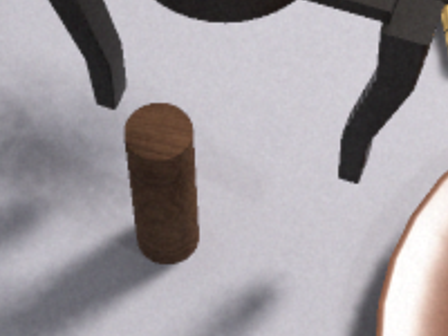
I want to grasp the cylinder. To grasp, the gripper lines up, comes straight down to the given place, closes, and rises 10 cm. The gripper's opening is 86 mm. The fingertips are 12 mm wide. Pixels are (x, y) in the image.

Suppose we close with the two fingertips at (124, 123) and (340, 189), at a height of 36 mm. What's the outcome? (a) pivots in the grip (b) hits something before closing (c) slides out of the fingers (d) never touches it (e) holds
d
